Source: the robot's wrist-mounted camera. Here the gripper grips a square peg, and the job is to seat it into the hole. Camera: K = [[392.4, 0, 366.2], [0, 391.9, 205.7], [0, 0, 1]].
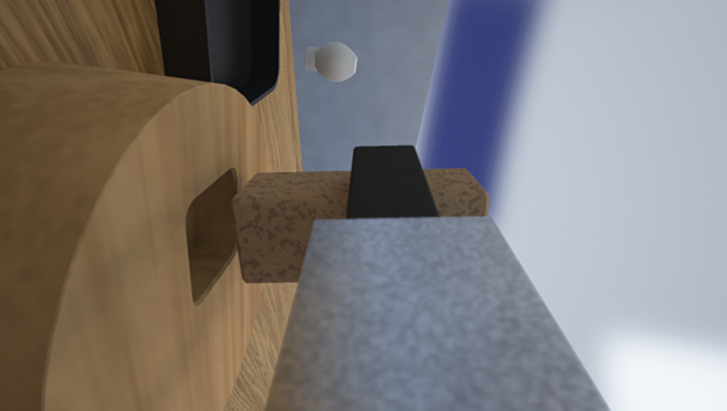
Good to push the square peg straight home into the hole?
Not yet. Tilt the square peg's tail end 10 degrees down in the image, pivoting on its leading end. Roll it 5 degrees counterclockwise, as seen from its tail end. Shift the square peg 4 mm down in the image and 7 mm closer to the camera. Then slide it straight in.
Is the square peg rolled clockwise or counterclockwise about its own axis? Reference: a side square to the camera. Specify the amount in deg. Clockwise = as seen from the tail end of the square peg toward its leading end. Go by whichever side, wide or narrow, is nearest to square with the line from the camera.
counterclockwise, 23 degrees
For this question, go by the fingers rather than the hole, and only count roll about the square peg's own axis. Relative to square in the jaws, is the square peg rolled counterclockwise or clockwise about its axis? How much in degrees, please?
clockwise, 5 degrees
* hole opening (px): (216, 233)
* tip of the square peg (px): (249, 225)
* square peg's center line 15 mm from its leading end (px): (293, 224)
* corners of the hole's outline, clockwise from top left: (185, 209), (235, 166), (238, 249), (195, 308)
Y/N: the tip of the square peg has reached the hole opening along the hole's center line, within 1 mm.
no
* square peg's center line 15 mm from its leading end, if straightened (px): (293, 231)
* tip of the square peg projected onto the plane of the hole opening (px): (227, 221)
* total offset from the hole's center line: 8 mm
